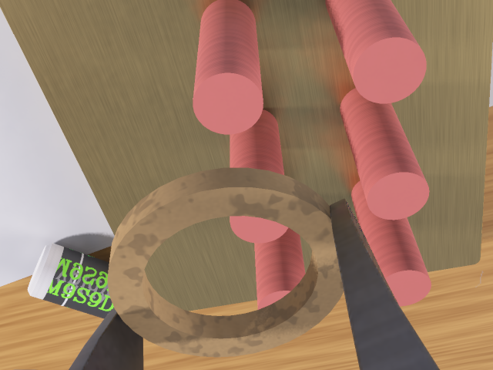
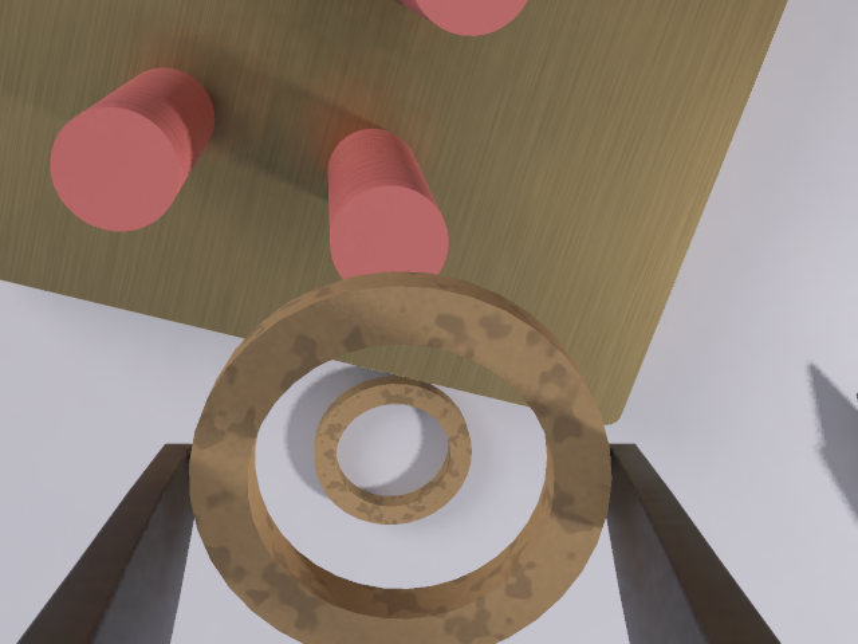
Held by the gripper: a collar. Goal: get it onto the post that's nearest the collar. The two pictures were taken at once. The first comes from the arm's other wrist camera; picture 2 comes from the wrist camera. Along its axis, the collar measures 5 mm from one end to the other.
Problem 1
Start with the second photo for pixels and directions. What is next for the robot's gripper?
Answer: Swing the collar's rear end 4 degrees right and 3 degrees farther from the camera, pivoting on its leading end. Move the collar 3.5 mm right and 3.8 mm closer to the camera. Then guide it straight on.
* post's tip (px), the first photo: (228, 104)
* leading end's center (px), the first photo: (228, 260)
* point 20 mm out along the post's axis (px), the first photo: (227, 151)
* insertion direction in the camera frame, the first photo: [-0.02, -0.62, 0.79]
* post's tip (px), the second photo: (389, 244)
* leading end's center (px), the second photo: (401, 463)
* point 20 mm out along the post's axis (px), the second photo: (400, 287)
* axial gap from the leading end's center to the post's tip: 57.8 mm
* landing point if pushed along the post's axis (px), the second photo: (371, 273)
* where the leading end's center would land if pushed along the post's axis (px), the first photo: (228, 86)
